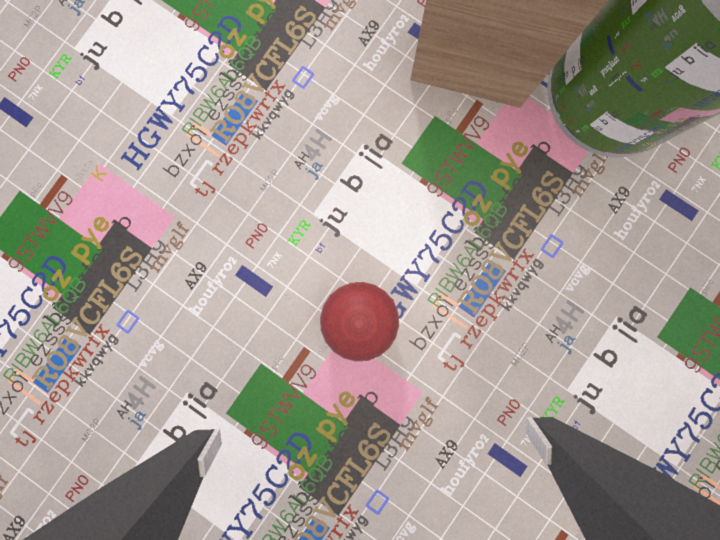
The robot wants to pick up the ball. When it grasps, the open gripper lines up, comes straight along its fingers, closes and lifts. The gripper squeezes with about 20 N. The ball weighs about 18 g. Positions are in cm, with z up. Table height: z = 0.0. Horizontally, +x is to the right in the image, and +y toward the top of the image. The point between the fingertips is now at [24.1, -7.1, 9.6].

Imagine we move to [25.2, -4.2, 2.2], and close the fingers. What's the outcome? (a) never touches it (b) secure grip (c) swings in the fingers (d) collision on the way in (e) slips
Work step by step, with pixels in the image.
Open fingertips: [294, 327] and [494, 320]
Their height above the table: 2.2 cm
Way in: clear.
The fingers overlap it by 1.6 cm from their tips.
Width at the pads: 3.7 cm
Once gripped, the pads press on it about 10° from head-on.
Weight: about 18 g
Center of mass: [359, 321]
The pads can hold that.
Answer: b

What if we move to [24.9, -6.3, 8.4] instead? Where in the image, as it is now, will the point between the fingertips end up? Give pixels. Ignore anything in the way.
[394, 395]

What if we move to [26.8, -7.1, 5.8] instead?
[438, 402]
